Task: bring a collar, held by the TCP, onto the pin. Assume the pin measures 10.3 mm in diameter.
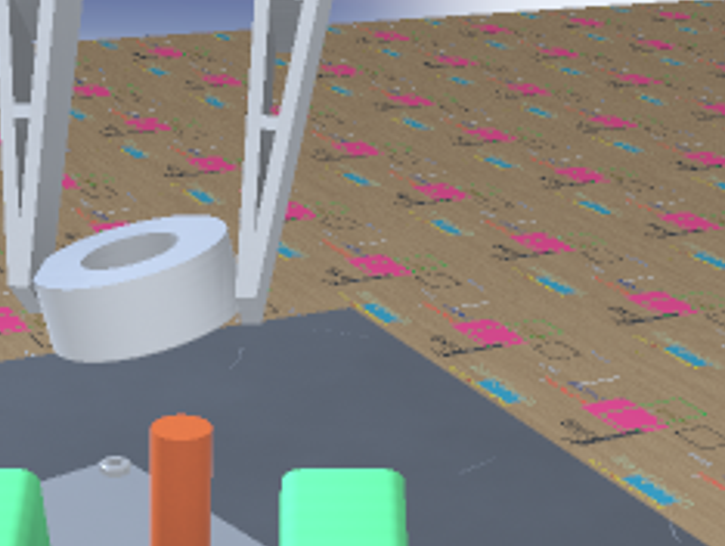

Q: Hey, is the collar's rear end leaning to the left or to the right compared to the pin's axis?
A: Left
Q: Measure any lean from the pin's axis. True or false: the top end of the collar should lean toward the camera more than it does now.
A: True
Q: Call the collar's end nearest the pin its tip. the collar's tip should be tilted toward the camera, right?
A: no
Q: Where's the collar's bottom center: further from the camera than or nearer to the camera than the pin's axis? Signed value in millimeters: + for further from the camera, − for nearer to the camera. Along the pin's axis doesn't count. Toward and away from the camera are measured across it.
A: 1.3
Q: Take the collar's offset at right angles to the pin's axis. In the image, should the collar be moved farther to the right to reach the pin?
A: Yes
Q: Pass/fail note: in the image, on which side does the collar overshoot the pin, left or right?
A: Left
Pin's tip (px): (181, 427)
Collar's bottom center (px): (149, 321)
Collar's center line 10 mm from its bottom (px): (133, 265)
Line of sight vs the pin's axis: 65°
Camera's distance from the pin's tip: 29.1 cm
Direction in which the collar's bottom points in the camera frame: [0.22, 0.92, 0.31]
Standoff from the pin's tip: 18.6 mm
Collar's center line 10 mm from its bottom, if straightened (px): (149, 264)
